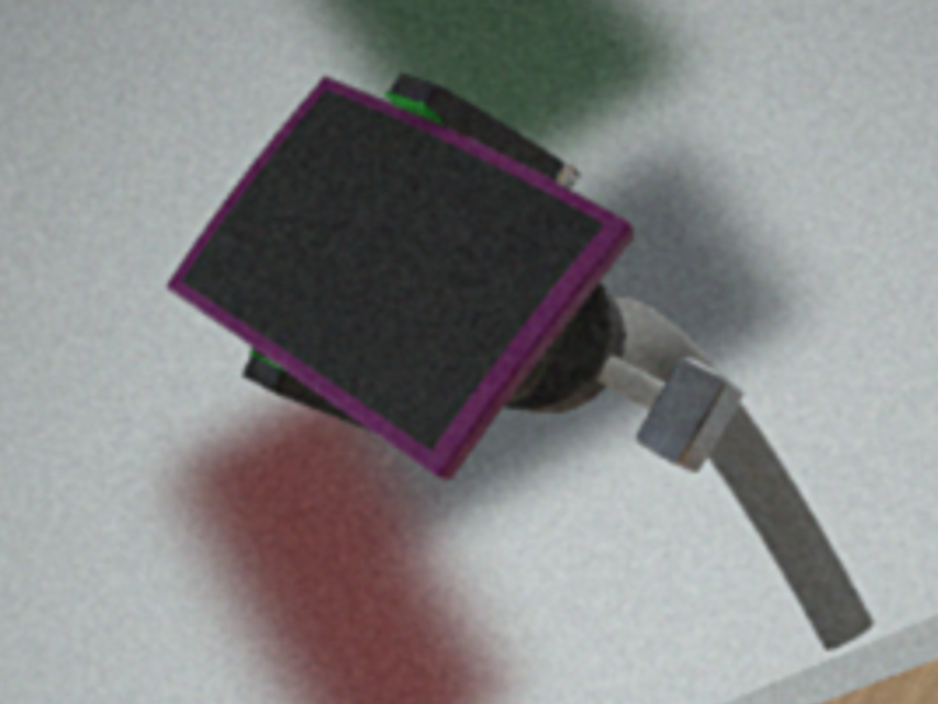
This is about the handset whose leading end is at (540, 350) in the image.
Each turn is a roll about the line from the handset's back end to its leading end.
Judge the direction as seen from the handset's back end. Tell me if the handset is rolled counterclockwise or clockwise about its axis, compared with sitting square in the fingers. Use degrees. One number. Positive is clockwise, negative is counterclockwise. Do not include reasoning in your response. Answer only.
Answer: -10
